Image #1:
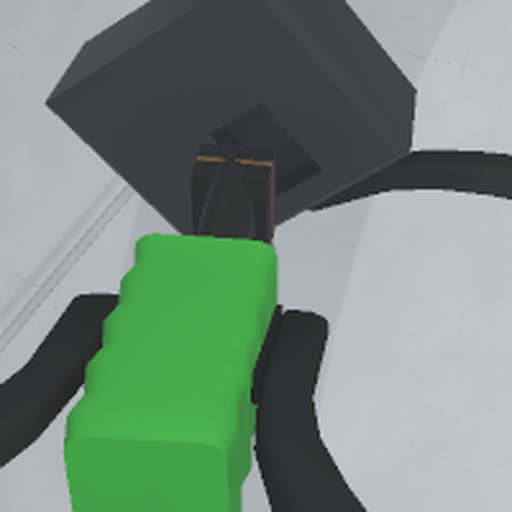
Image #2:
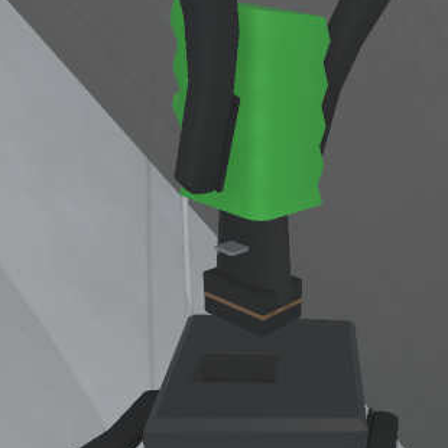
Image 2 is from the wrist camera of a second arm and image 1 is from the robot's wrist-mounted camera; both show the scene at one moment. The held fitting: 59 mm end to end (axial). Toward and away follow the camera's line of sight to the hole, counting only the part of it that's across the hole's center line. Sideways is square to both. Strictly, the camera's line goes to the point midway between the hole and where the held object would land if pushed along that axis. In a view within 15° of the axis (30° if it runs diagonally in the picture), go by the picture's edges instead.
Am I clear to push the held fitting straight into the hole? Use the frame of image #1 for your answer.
Not yet. Roll the held fitting 39° counterclockwise, as seen from its tail end. Shift the held fitting 2 mm right and 2 mm away from the camera. Then push it straight in.

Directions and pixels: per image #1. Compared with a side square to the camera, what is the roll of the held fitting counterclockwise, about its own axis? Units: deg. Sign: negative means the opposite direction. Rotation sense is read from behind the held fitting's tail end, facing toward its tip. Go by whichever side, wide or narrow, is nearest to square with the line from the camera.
13
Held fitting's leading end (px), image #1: (240, 184)
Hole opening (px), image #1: (266, 154)
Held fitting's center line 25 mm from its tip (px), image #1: (209, 292)
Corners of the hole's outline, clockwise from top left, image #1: (208, 136), (262, 104), (322, 171), (270, 200)
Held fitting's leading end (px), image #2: (253, 315)
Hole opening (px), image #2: (237, 366)
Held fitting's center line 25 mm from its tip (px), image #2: (253, 200)
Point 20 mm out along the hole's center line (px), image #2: (237, 283)
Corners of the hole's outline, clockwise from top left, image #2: (201, 351), (277, 353), (274, 382), (192, 380)
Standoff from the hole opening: 13 mm
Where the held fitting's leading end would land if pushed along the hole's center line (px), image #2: (252, 367)
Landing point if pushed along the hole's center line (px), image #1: (255, 139)

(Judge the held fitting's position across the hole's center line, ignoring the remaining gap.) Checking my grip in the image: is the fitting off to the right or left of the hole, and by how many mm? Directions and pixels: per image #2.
Right, 3 mm
